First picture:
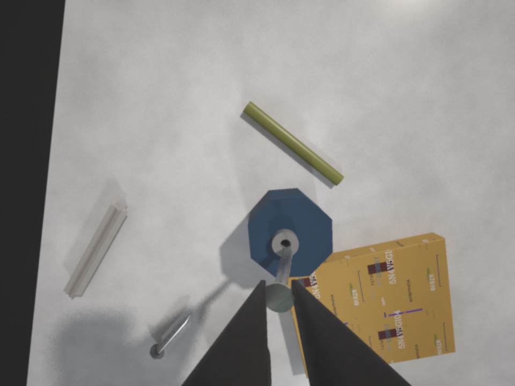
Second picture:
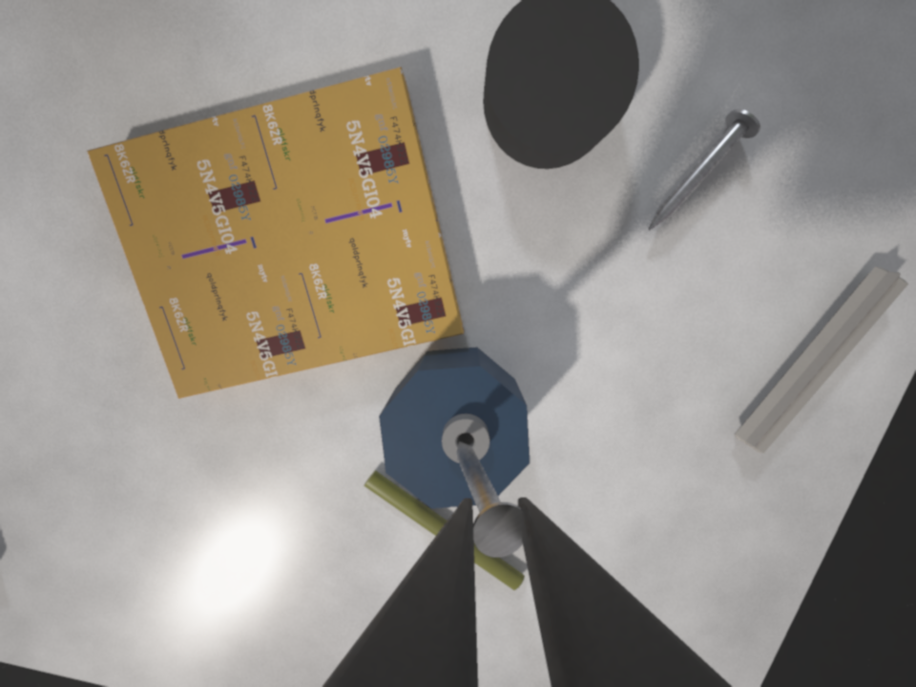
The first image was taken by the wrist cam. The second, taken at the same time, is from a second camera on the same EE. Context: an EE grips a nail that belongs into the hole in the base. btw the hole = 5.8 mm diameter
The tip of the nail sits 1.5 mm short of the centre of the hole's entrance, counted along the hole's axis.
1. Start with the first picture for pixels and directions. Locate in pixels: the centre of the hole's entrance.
(285, 244)
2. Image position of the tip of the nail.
(288, 246)
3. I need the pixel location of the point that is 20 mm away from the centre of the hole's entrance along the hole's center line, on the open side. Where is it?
(289, 261)
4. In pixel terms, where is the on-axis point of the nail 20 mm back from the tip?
(285, 263)
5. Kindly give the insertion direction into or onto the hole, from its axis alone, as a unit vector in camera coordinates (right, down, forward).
[0.01, -0.18, 0.98]
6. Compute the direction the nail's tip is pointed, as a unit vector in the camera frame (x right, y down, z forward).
[0.21, -0.19, 0.96]
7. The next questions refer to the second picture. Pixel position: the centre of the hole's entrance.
(465, 441)
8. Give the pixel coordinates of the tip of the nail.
(460, 442)
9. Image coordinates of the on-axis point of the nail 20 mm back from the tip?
(473, 472)
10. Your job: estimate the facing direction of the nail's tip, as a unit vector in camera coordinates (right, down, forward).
[-0.18, -0.16, 0.97]
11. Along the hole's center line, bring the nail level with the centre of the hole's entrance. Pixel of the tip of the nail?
(460, 440)
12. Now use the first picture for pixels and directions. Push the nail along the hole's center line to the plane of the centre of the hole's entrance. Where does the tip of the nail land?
(288, 245)
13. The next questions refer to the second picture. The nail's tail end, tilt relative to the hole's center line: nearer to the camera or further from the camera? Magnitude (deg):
nearer, 1 deg
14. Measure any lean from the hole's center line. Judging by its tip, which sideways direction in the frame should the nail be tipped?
Right
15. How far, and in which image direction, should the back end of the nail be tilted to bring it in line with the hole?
11° to the left
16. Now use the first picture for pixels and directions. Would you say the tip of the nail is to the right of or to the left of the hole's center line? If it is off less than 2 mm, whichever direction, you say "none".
none
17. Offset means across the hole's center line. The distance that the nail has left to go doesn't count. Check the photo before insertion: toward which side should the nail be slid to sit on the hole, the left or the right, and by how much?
The left, 2 mm
